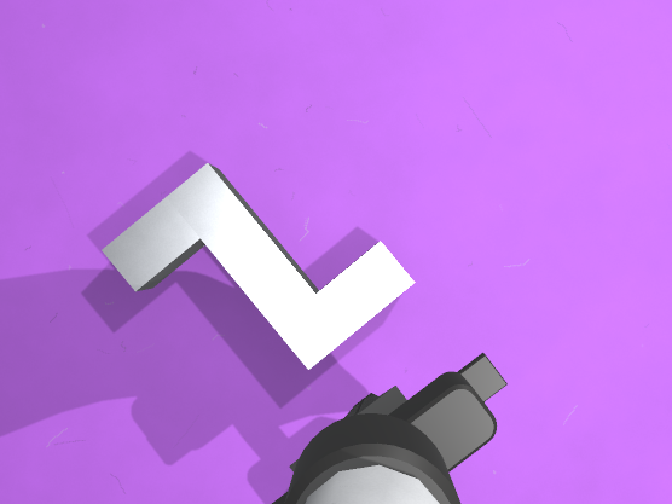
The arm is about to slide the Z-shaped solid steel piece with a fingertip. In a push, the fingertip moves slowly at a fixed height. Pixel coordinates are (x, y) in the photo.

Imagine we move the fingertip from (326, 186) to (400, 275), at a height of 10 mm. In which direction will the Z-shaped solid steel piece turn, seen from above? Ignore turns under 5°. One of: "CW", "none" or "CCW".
CW
